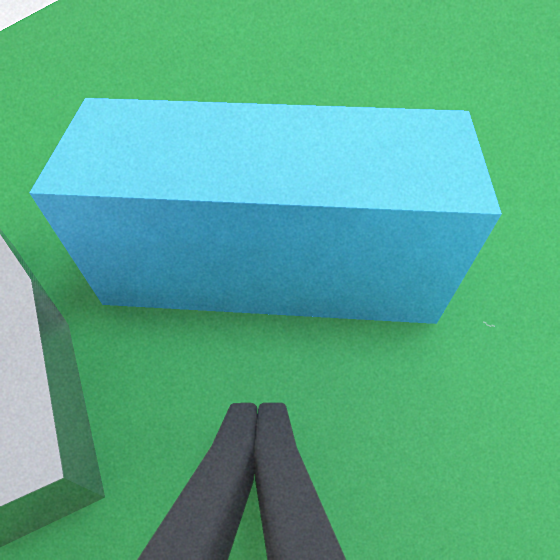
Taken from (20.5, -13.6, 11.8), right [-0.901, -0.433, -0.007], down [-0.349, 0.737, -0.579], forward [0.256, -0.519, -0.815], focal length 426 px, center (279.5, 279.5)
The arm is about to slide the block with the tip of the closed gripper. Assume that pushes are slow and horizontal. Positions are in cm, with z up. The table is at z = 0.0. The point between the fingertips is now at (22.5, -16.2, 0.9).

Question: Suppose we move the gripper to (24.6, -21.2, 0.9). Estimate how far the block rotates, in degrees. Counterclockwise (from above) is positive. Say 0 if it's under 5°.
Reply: 0
